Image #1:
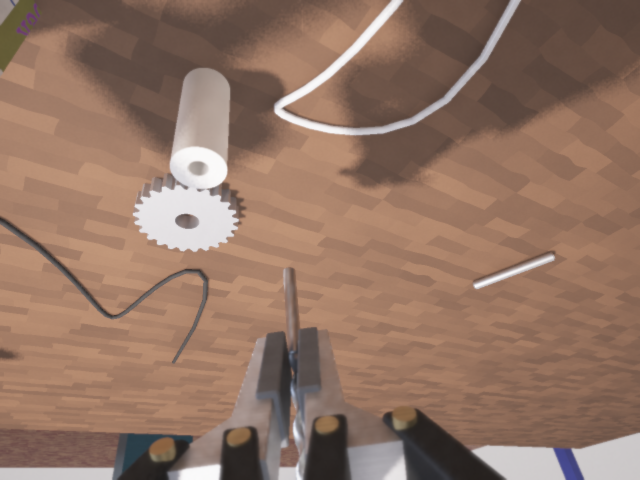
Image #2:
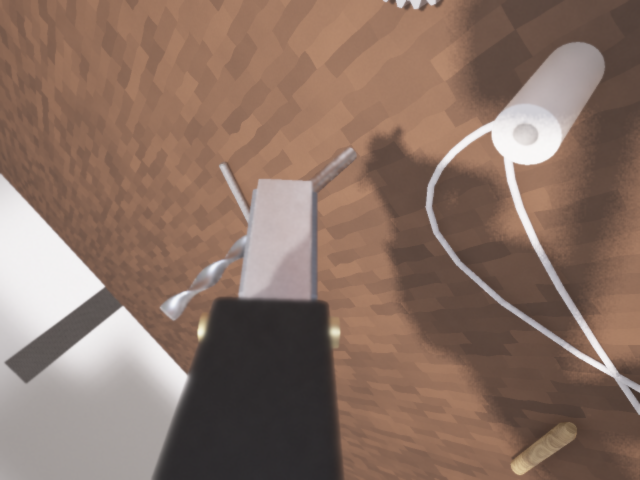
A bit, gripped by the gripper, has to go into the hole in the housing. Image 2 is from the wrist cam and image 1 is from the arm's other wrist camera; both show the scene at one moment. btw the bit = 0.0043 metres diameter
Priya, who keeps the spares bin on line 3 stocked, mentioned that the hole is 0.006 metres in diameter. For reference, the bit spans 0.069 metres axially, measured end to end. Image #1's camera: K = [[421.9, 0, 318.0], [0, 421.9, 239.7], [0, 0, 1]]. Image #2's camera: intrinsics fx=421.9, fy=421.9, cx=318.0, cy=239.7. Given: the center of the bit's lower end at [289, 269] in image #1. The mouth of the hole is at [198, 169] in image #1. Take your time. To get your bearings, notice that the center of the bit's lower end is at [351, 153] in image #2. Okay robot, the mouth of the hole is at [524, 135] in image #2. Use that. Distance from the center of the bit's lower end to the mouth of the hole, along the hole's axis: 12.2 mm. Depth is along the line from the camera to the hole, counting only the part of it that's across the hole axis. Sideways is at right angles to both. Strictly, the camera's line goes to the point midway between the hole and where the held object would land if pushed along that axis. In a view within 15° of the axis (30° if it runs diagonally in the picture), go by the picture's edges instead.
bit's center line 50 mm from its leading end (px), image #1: [300, 420]
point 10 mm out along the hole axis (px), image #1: [196, 193]
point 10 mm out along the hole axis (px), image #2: [509, 155]
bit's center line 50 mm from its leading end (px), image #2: [231, 257]
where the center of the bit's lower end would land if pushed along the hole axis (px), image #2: [373, 134]
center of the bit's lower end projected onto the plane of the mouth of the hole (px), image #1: [287, 242]

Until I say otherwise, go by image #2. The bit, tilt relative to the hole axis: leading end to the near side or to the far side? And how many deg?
0.0°

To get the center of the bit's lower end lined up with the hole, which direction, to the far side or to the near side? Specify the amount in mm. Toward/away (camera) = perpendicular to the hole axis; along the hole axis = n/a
near side, 33.1 mm

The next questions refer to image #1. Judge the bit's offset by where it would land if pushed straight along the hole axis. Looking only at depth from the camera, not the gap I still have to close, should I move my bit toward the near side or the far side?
Toward the near side.

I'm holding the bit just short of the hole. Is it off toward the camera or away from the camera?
It's off away from the camera.
